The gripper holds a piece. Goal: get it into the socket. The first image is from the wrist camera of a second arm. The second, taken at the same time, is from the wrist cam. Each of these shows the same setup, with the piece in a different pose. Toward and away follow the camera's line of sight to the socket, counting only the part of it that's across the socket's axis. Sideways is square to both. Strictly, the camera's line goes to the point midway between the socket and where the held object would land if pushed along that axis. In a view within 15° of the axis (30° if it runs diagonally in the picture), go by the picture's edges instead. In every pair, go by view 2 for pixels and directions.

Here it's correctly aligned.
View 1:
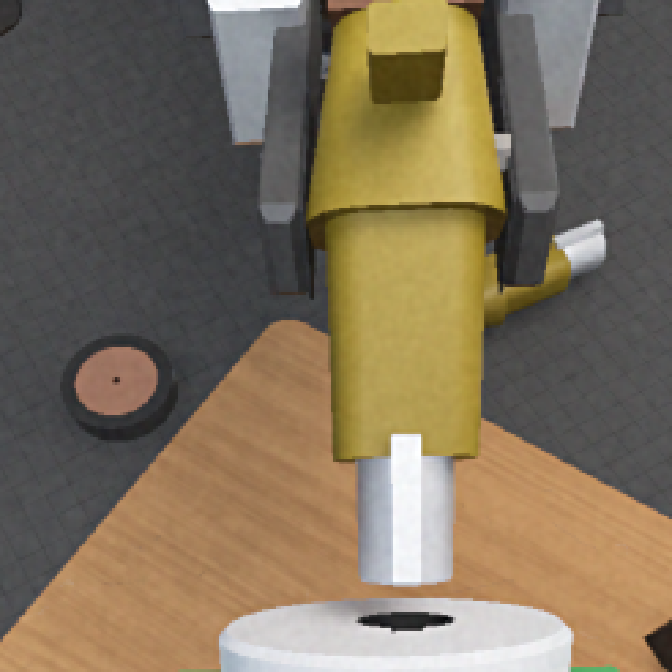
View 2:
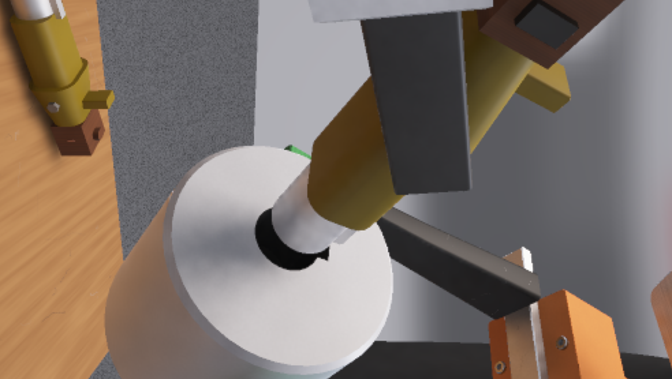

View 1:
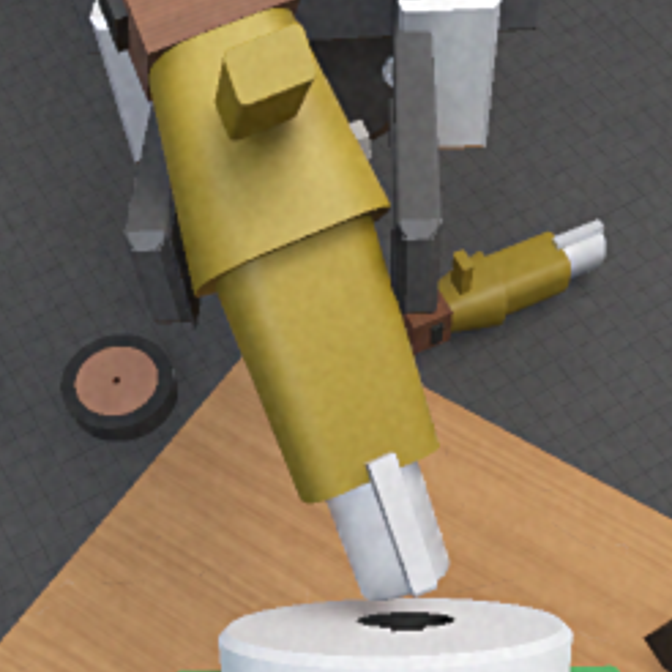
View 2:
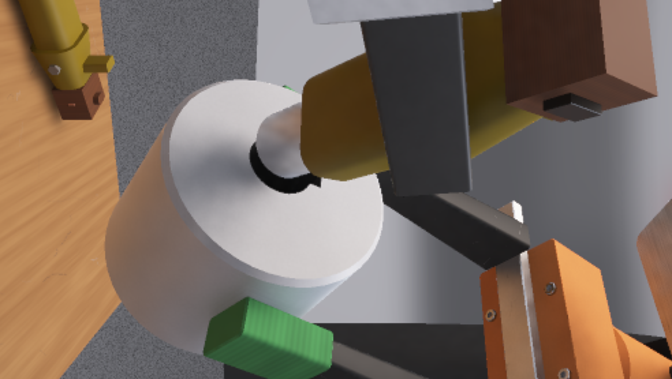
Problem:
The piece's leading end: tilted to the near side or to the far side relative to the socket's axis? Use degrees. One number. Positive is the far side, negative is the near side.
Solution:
+13.6

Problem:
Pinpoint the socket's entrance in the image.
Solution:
[281, 164]

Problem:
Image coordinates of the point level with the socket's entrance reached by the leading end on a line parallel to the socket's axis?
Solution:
[272, 159]

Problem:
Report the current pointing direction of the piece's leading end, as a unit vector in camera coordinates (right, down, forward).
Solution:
[-0.68, 0.22, 0.70]

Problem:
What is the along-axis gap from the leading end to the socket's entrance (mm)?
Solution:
6.9 mm

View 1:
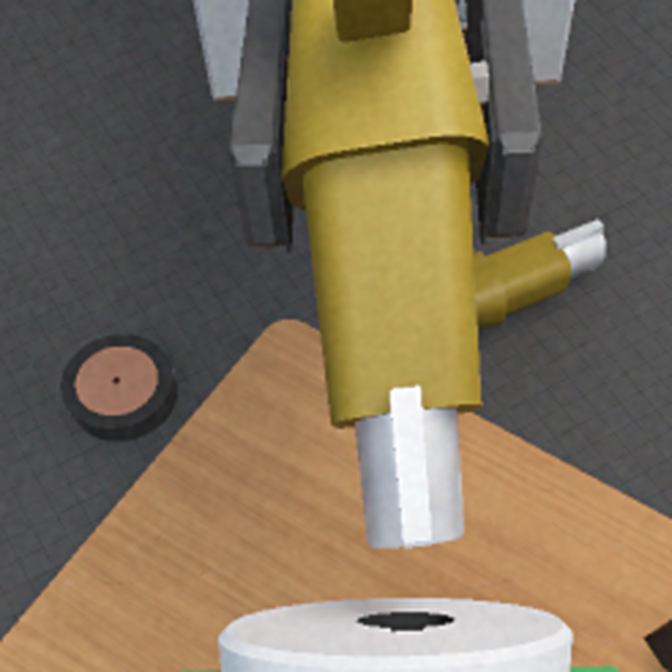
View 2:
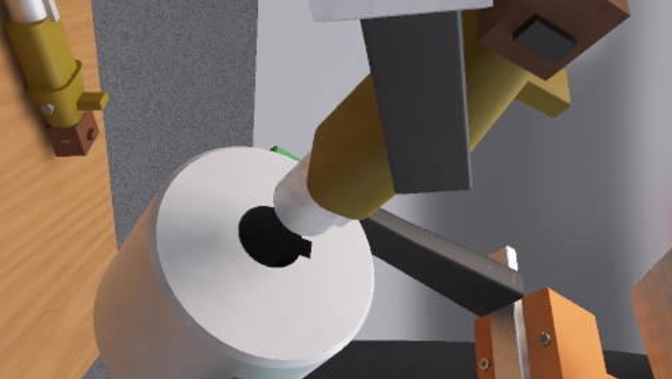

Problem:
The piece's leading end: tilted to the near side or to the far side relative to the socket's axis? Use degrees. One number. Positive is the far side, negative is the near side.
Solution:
+4.3

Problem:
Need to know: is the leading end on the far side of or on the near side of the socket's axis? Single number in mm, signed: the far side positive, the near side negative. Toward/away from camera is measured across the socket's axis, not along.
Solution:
+2.5

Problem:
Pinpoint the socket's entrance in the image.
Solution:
[271, 236]

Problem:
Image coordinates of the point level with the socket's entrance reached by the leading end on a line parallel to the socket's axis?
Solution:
[278, 232]

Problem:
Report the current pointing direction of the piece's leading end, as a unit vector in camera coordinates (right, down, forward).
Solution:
[-0.57, 0.49, 0.66]

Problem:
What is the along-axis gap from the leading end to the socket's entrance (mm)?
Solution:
14.4 mm

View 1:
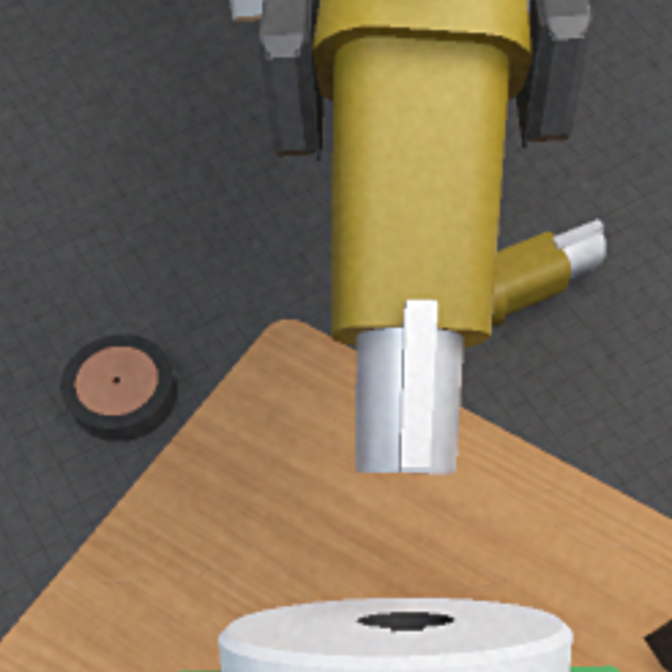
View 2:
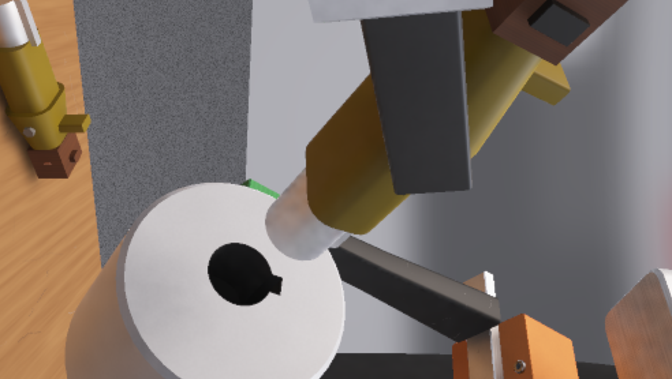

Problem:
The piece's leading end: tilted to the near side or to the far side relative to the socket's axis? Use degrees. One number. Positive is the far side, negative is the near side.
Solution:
-2.7

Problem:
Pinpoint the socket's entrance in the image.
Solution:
[241, 273]

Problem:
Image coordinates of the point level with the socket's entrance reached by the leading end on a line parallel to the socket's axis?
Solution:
[250, 277]

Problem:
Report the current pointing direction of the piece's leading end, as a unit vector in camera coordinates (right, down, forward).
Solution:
[-0.59, 0.59, 0.55]

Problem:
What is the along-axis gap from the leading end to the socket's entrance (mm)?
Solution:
26.0 mm
